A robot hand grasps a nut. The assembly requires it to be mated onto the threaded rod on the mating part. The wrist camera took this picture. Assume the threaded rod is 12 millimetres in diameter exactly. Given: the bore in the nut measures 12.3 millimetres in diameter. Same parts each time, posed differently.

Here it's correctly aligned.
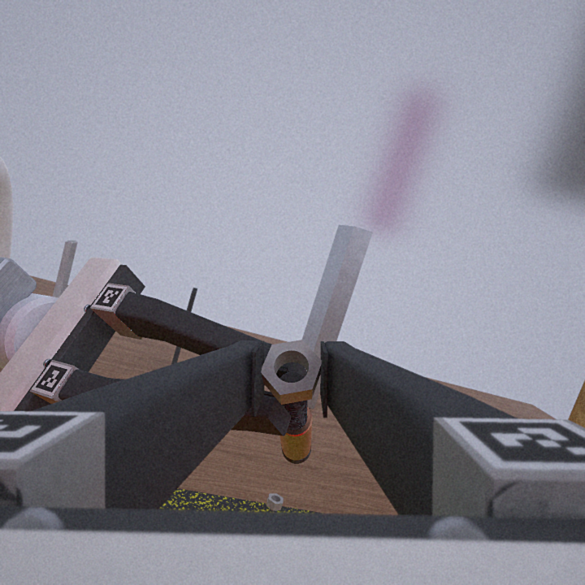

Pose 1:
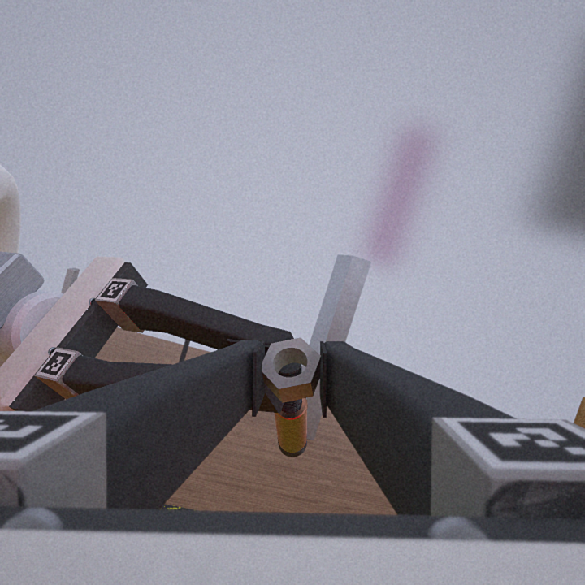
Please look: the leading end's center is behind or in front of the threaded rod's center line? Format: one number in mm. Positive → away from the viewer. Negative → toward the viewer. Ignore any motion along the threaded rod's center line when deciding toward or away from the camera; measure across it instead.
-12.2
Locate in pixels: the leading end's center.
(293, 377)
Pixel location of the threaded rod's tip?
(287, 360)

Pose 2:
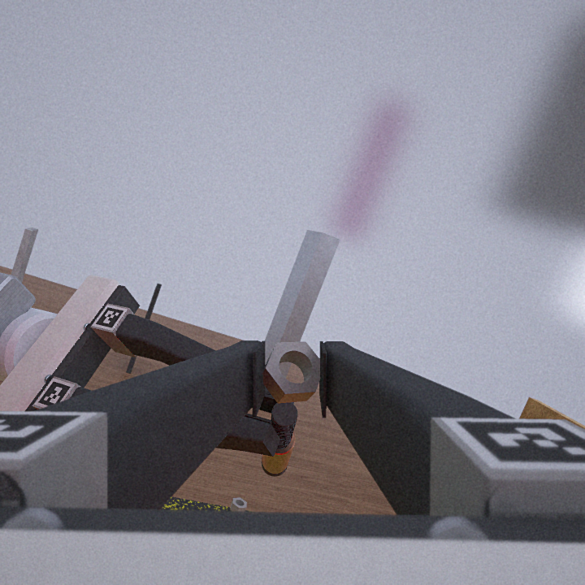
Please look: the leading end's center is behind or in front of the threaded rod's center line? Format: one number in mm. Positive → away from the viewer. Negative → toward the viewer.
+1.5
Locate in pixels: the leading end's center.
(288, 377)
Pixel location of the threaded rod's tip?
(284, 413)

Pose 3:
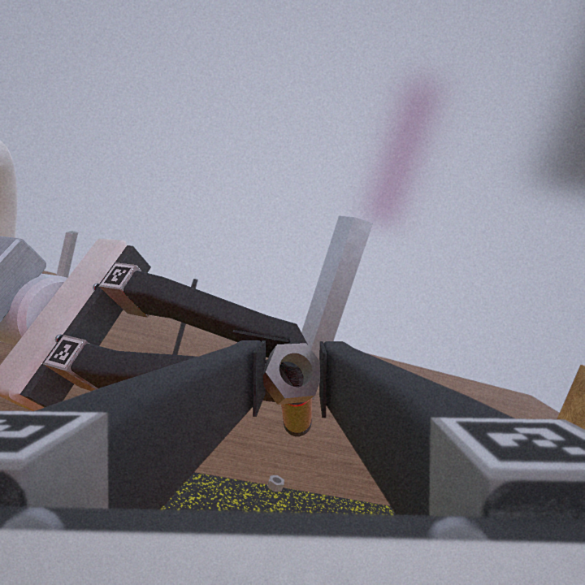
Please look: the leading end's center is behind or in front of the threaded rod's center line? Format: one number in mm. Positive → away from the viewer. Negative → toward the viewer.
-13.6
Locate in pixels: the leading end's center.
(287, 377)
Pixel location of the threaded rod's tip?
(294, 354)

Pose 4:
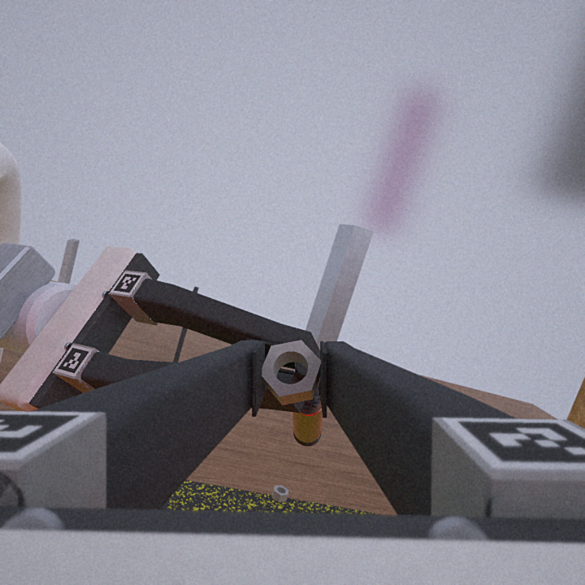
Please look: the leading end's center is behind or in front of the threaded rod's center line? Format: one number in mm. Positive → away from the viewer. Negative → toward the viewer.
-10.1
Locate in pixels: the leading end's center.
(292, 377)
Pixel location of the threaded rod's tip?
(309, 363)

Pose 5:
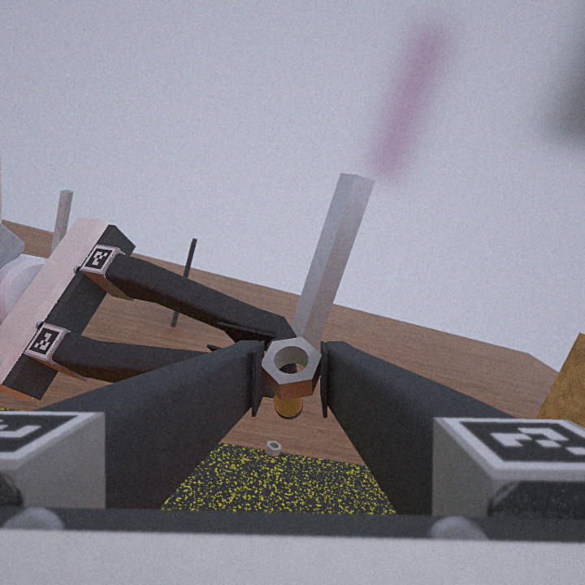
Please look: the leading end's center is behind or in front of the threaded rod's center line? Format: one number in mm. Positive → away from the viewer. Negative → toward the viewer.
-12.1
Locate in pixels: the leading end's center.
(292, 376)
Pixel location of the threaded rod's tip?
(280, 350)
